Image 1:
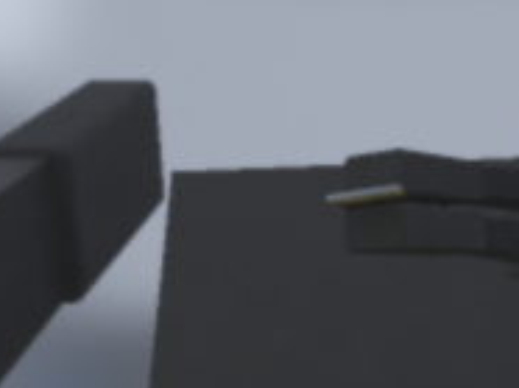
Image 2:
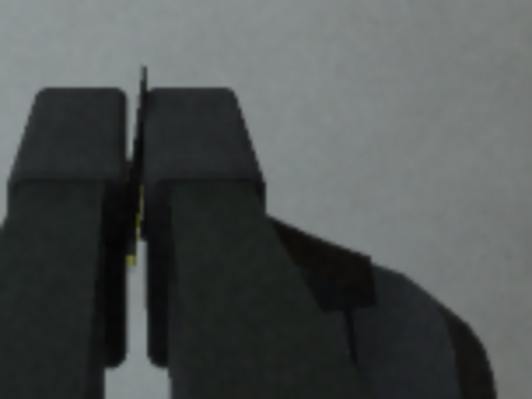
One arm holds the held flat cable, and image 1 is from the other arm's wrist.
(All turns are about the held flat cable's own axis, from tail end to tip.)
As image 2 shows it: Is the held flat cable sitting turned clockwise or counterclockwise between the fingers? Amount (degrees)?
Clockwise, 7°
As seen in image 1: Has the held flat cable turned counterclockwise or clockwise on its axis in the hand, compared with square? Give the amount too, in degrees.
Counterclockwise, 7°
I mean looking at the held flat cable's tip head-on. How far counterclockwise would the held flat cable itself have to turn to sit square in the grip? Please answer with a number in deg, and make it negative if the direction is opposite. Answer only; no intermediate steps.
-7
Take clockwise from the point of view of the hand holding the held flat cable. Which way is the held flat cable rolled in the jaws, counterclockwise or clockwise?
Clockwise
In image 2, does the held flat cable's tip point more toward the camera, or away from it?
Away
